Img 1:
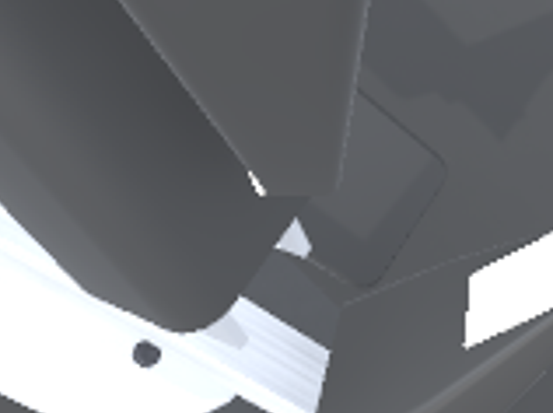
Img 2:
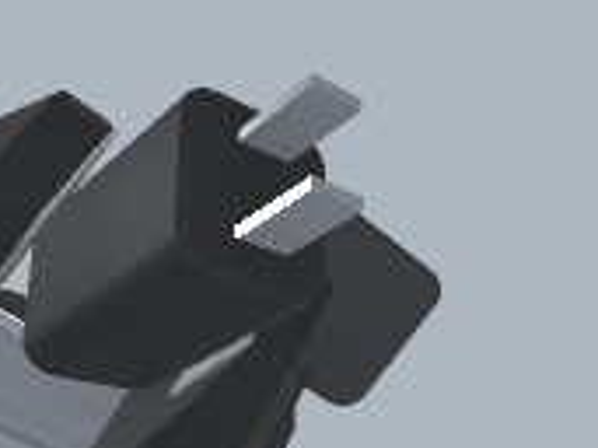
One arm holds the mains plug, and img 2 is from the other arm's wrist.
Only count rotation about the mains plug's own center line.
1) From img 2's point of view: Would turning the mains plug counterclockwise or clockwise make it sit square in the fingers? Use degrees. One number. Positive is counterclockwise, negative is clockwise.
-25

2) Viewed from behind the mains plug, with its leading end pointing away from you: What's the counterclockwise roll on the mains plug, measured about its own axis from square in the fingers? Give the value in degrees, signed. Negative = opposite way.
-25

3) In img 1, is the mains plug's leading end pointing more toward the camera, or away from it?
Away

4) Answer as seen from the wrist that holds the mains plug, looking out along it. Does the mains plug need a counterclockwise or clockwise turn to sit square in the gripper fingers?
Counterclockwise

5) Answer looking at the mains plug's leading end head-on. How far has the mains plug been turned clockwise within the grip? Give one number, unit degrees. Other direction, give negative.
-25
